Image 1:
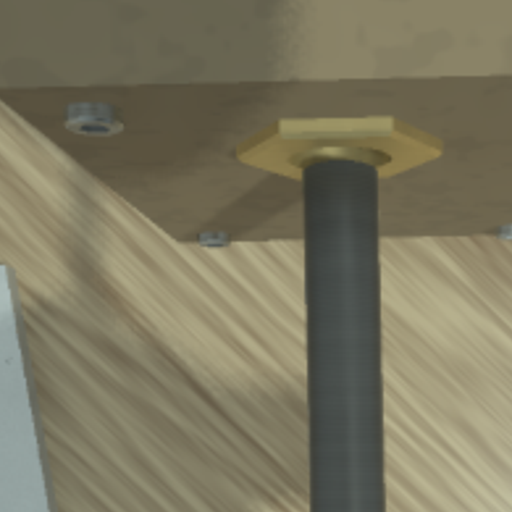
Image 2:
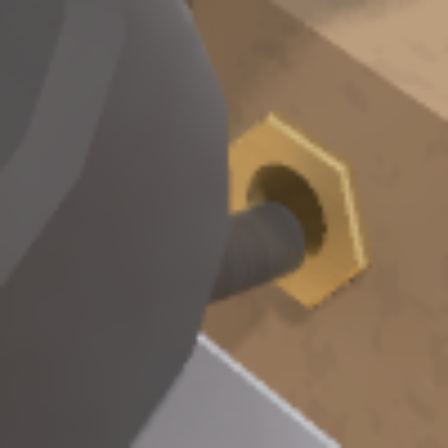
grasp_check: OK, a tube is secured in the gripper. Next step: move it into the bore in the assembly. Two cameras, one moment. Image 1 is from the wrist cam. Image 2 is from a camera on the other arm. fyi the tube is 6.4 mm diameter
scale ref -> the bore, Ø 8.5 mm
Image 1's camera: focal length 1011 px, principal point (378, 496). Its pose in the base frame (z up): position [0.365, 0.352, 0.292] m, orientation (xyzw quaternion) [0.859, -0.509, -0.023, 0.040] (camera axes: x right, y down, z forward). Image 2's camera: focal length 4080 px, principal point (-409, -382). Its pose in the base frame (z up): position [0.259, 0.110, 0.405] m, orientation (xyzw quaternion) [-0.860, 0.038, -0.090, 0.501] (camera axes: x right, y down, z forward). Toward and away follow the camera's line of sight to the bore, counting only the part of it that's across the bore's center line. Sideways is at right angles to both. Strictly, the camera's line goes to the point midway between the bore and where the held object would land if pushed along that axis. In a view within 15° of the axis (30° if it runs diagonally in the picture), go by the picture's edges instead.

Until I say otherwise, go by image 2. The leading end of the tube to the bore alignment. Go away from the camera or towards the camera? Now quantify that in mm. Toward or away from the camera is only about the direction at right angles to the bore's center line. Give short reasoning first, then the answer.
Image 2: tip at (275, 238), bore at (286, 213)
Image 1: tip at (340, 172), bore at (339, 159)
Let g be the gap along the axis, d the offset away from image 2's camera, and s the offset downward in image 2
s ≈ 1.5 mm
In image 2 it looks 1.7 mm out along the axis: 0.74 g + 0.68 d = 1.7
In image 1 it looks 1.0 mm out along the axis: 0.97 g + 0.18 d + 0.14 s = 1.0
Solving: g = 0.4 mm, d = 2.0 mm
Final answer: towards, 2.0 mm
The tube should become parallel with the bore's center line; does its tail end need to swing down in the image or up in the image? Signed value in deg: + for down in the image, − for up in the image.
4
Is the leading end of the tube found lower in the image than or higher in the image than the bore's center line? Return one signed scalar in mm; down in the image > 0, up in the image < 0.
1.5
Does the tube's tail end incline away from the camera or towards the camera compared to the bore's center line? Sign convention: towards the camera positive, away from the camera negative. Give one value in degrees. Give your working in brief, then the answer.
If it were straight, the tube would be seen about 48° from end-on
It's seen about 43° from end-on
Its tail end leans 48 - 43 = 5° towards the camera, so its tip points away from the camera
Final answer: 5
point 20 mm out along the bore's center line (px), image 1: (346, 406)
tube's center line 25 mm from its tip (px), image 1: (347, 470)
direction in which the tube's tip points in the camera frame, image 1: [-0.02, -1.00, 0.01]
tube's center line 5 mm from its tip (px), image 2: (235, 253)
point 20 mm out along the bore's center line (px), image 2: (117, 292)
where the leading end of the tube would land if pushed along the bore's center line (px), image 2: (279, 237)
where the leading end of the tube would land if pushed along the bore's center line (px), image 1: (339, 167)
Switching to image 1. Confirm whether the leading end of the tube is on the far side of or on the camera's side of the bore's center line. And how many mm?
far side, 2.5 mm
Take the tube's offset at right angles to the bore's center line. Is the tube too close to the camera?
No.
